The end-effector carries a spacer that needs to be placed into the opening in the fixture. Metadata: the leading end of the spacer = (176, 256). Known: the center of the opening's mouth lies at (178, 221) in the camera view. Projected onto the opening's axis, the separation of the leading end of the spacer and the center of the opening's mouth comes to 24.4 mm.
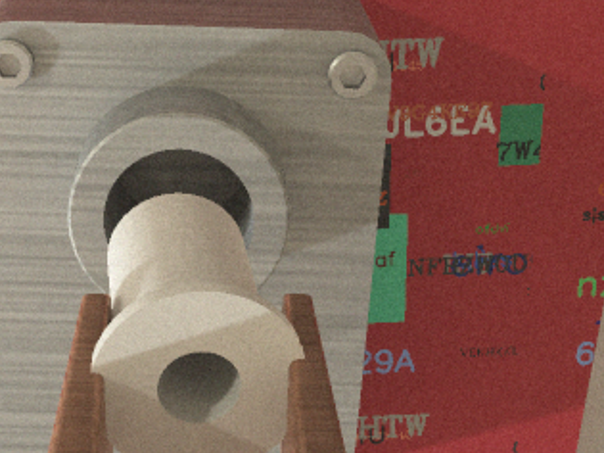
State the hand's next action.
Tilt the spacer's rear end 5 degrees left and 4 degrees to the near side, pivoting on its tip. Shift the spacer 5.3 mm to the far side. Then guide it straight in.
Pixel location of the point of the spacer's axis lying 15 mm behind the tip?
(187, 322)
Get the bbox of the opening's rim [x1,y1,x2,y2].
[104, 149, 253, 290]
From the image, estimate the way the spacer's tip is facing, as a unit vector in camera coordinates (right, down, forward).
[-0.09, -0.53, 0.84]
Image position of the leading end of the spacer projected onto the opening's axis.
(176, 299)
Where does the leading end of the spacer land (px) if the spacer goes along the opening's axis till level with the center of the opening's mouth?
(178, 183)
